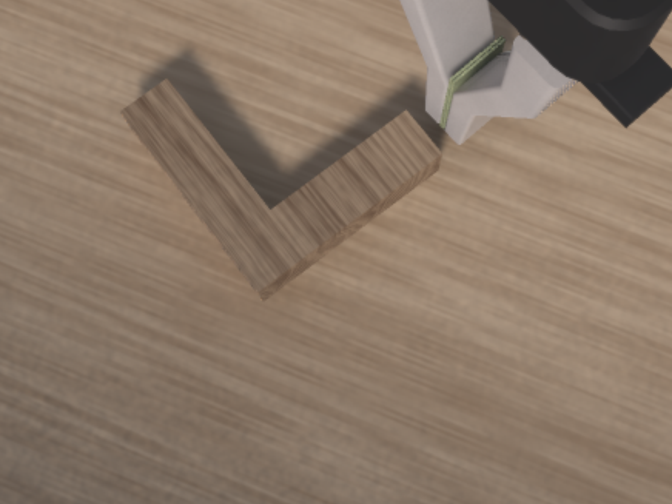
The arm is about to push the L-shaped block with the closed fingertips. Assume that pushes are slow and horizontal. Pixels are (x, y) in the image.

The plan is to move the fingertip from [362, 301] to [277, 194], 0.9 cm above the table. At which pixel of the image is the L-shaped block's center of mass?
[275, 190]

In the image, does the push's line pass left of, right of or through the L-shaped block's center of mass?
Through it

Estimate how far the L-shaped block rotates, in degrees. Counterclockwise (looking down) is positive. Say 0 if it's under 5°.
0
